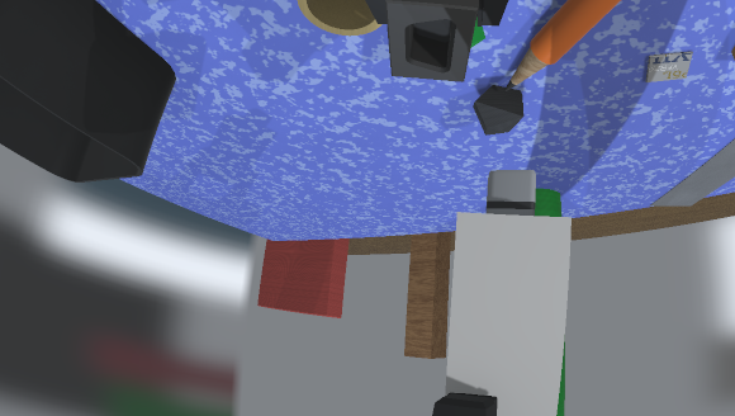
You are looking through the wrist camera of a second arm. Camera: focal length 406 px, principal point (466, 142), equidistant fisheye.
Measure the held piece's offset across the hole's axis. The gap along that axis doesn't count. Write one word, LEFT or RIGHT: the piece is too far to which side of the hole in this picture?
RIGHT
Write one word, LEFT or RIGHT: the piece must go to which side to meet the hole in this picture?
LEFT
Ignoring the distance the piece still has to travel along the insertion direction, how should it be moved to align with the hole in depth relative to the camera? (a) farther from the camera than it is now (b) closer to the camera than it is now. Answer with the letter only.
b
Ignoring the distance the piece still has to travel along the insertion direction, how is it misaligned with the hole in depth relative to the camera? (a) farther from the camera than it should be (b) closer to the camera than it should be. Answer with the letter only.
a
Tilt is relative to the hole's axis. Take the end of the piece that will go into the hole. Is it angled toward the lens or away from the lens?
Toward the lens
